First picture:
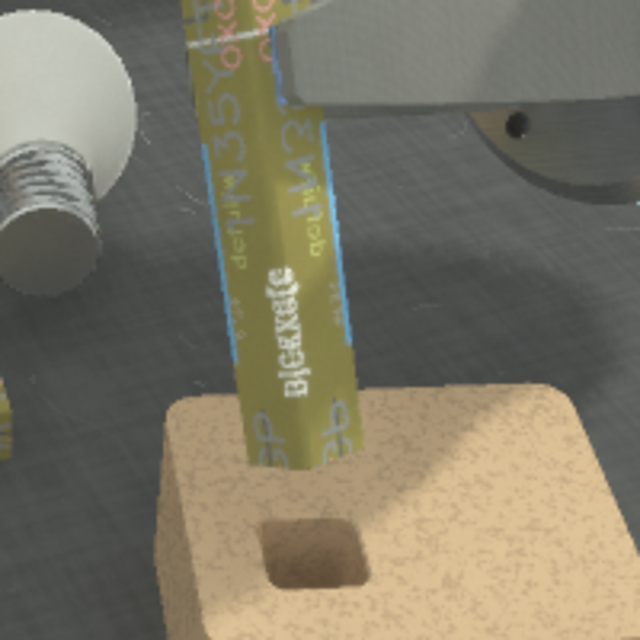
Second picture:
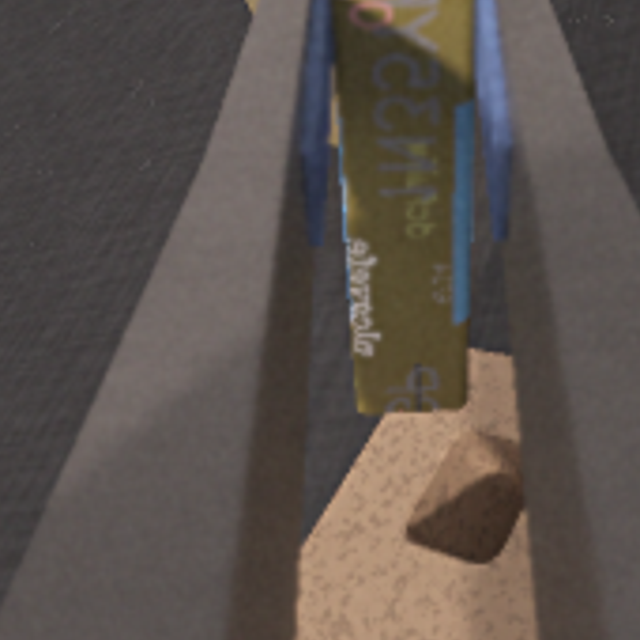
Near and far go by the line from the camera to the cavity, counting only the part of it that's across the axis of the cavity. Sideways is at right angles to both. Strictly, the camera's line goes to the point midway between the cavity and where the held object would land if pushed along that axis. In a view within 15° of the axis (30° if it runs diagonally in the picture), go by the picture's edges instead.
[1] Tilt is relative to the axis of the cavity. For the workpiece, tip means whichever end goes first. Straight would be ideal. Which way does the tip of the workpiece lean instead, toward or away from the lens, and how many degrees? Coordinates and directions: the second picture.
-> Away from the lens, 22°

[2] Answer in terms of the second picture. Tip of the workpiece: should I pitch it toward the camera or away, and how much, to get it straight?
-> Toward, 22°

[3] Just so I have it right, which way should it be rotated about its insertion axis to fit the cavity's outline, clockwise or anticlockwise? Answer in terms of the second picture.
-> Clockwise

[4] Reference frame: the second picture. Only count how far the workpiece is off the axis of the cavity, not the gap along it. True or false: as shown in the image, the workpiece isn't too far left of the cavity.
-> True

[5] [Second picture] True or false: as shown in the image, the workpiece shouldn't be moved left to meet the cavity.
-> False

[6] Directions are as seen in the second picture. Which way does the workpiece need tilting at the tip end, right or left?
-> Right

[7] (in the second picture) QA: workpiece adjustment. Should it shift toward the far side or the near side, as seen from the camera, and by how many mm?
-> Near side, 1.6 mm

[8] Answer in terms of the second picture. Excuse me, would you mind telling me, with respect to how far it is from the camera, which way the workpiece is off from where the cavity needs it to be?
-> Too far from the camera
